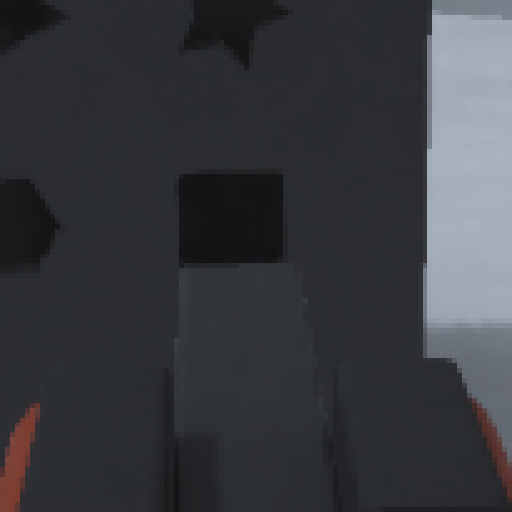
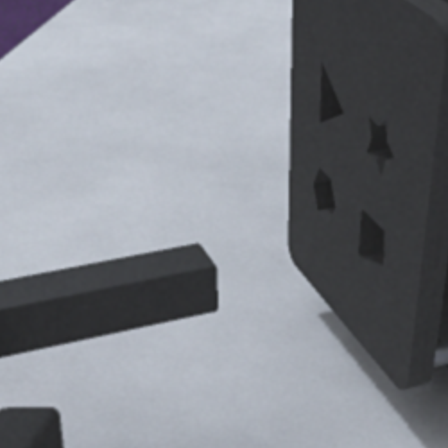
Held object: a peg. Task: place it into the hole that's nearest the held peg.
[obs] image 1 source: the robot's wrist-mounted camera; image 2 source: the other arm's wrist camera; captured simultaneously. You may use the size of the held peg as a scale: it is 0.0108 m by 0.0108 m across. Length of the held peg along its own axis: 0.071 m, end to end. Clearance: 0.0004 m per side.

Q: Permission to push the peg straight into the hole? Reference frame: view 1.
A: Yes. It's lined up and straight, so guide it straight in.

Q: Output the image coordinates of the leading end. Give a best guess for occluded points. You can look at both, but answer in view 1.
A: (239,321)

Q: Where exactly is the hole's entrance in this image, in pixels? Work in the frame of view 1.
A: (232,225)

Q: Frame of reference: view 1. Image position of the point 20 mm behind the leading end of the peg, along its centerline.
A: (244,390)

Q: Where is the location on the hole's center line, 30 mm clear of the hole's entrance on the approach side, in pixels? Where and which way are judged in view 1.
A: (238,301)

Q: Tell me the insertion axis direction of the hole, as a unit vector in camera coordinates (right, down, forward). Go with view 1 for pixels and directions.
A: [-0.01, -0.37, 0.93]

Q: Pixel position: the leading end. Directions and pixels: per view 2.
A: (209,276)

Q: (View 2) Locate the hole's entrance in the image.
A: (371,244)

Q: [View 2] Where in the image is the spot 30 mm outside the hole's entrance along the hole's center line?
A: (241,270)

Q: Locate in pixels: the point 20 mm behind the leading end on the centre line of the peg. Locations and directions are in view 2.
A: (114,296)

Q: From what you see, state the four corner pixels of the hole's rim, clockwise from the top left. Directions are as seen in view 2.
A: (361,207), (386,232), (381,280), (358,255)

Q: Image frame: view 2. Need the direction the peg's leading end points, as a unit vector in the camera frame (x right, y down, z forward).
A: [0.92, -0.25, 0.31]

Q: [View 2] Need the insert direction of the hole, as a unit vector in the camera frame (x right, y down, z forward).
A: [0.91, -0.25, 0.32]

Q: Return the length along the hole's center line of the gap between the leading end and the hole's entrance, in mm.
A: 36.8

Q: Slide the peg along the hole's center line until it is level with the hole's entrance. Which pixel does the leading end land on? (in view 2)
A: (371,244)

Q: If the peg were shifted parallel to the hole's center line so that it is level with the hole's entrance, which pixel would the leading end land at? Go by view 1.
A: (231,225)
